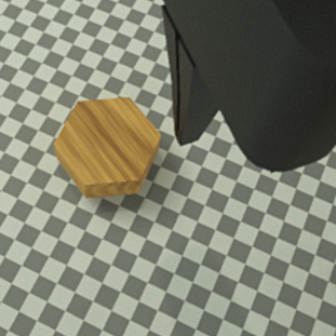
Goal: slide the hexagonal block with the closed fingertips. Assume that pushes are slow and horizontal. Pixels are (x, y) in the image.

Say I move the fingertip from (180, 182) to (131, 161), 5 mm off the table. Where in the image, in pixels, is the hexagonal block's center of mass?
(107, 147)

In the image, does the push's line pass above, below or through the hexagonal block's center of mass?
Through it

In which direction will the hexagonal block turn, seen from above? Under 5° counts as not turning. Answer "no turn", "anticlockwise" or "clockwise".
no turn
